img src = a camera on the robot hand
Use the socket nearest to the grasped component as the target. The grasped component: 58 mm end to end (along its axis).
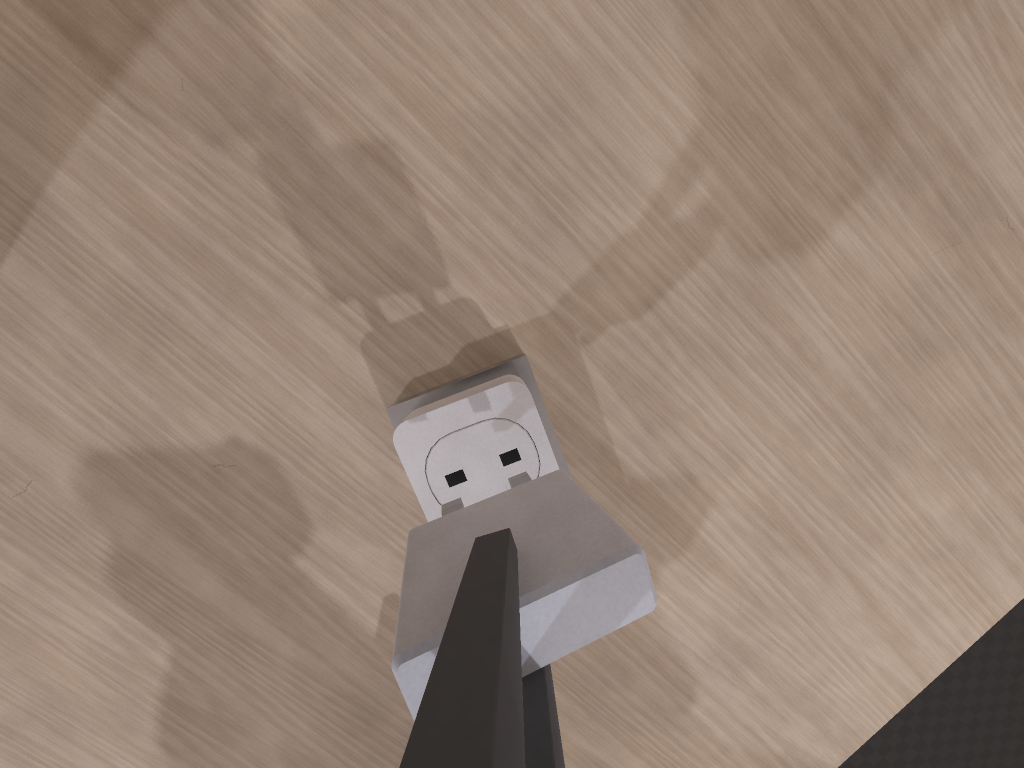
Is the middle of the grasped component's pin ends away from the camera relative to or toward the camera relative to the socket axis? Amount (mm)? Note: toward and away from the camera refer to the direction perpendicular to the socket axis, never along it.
0.7 mm toward
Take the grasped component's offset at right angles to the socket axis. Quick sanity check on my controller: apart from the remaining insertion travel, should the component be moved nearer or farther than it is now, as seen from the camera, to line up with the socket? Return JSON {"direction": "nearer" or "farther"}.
{"direction": "farther"}
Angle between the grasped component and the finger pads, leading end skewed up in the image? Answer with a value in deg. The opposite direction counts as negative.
1
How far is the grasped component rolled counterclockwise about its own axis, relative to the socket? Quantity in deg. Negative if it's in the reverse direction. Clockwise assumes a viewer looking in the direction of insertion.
-3
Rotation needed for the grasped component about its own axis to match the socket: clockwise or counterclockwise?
counterclockwise
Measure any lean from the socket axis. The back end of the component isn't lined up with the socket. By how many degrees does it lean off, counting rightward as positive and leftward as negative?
+9°
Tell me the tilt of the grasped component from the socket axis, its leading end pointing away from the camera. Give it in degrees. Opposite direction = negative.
2
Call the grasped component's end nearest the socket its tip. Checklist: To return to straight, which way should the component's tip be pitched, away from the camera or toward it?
The tip should be pitched 2° toward the camera.
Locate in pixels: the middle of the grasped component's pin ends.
(486, 492)
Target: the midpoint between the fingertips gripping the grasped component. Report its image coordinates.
(511, 584)
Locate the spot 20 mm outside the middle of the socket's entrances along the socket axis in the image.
(481, 490)
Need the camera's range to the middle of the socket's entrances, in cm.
14.4 cm
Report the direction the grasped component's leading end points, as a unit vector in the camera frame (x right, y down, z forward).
[-0.22, -0.10, 0.97]
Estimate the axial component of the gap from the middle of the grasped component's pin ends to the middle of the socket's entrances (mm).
22.8
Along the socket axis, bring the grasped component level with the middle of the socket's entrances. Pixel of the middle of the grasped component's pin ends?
(487, 466)
